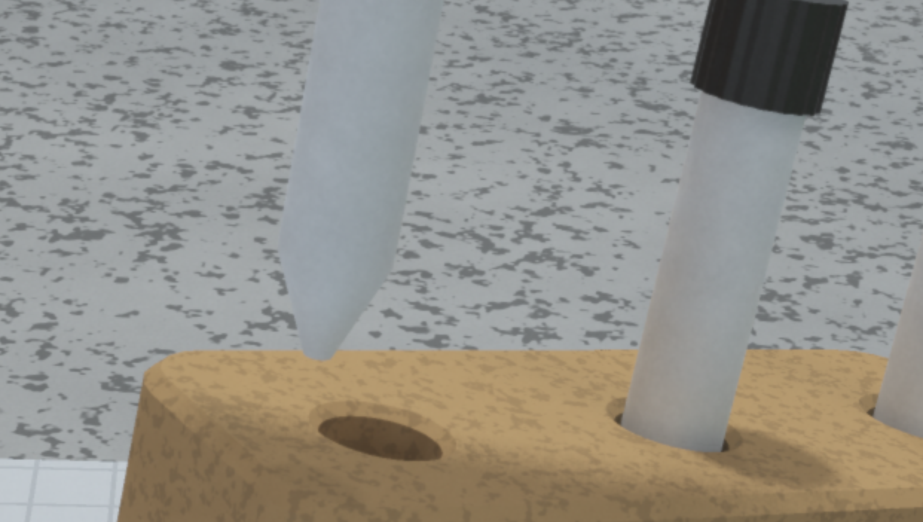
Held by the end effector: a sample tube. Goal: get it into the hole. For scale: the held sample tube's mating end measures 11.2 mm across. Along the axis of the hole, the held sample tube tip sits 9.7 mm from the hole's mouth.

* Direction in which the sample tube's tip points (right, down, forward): [-0.17, 0.95, 0.27]

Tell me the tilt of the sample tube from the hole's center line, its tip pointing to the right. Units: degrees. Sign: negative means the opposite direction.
+1

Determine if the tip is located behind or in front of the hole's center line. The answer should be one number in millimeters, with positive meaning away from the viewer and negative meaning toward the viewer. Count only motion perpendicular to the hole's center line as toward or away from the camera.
-9.9

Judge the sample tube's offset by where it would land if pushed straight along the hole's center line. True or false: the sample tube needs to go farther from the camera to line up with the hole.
True

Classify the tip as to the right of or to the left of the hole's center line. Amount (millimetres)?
7.8 mm left

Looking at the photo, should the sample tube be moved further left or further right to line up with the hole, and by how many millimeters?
Further right, 7.8 mm
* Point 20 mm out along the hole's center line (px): (422, 243)
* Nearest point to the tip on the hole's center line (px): (401, 340)
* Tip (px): (317, 354)
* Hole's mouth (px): (382, 430)
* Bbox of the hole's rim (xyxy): [320, 405, 444, 456]

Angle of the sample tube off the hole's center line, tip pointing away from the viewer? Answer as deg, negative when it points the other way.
+1

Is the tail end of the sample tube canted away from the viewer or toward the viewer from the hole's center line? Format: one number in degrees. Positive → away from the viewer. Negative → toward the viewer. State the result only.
-1
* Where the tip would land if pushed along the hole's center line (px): (298, 448)
